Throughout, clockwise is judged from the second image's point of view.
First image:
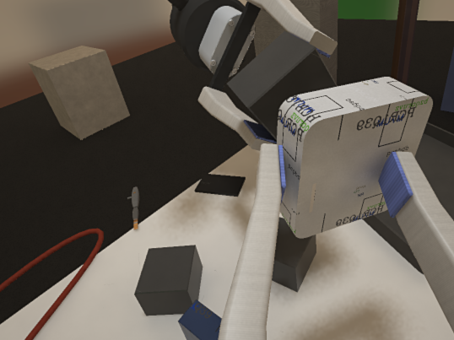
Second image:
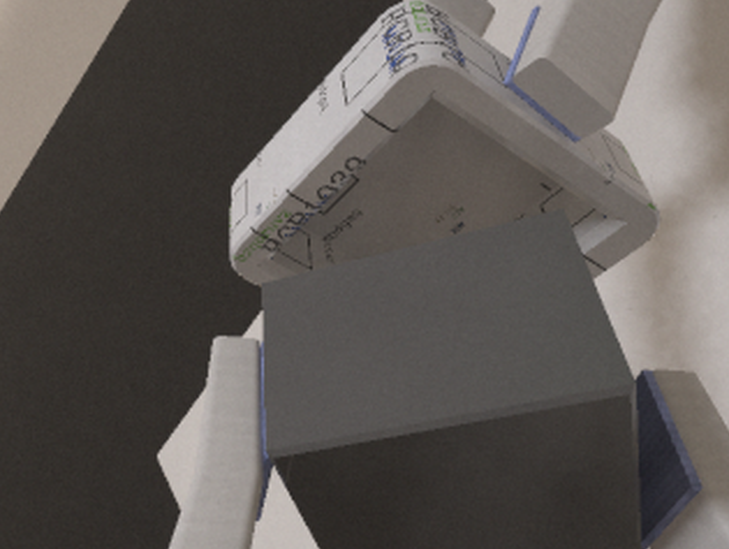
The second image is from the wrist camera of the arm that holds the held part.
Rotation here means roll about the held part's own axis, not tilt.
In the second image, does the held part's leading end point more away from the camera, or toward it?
away
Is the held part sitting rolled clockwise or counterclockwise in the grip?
counterclockwise
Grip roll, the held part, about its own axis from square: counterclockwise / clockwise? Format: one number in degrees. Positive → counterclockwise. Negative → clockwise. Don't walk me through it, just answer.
25.0
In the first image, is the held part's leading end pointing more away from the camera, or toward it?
toward
